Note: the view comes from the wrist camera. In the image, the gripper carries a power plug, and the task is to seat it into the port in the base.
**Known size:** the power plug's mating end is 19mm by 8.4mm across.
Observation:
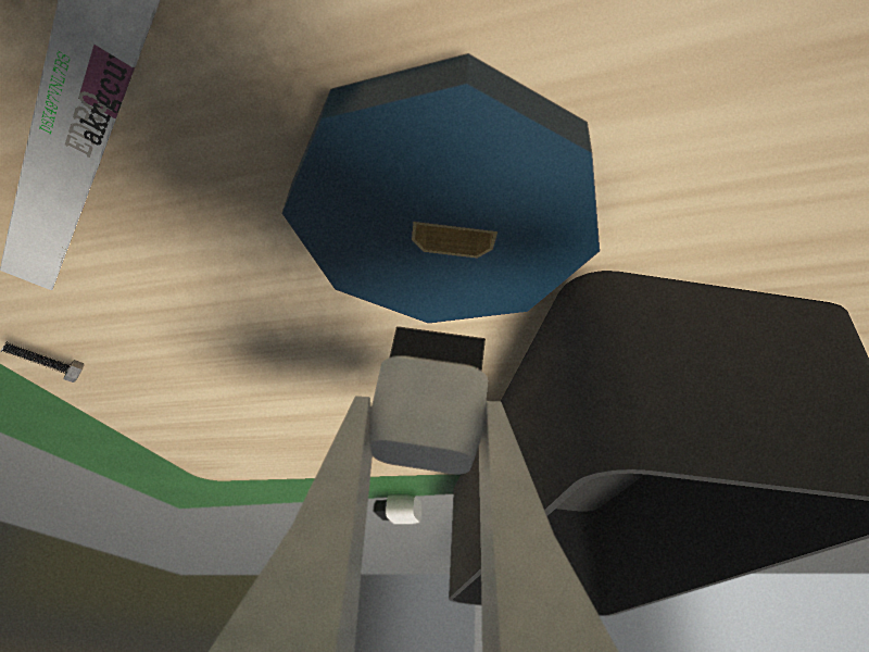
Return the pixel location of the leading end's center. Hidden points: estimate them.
(440, 342)

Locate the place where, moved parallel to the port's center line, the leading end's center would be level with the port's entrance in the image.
(448, 233)

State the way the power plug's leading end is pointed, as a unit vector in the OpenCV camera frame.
[0.15, -0.82, 0.56]

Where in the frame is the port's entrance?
(453, 241)

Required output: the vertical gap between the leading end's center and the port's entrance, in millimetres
32.6

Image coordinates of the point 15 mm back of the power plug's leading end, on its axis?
(429, 403)

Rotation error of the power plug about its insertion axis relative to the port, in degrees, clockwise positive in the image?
-4

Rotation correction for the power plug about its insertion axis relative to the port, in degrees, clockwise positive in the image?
+4

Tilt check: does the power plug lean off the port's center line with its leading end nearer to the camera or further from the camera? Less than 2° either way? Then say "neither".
neither

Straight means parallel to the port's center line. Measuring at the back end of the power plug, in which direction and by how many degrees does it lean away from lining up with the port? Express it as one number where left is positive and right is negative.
+5°

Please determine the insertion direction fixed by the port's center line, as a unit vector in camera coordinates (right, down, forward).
[0.07, -0.82, 0.57]

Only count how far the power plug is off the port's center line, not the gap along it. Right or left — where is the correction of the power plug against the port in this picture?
Right

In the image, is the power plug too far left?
Yes

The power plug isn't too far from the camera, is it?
No, it isn't.

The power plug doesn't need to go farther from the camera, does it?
Yes, it does.
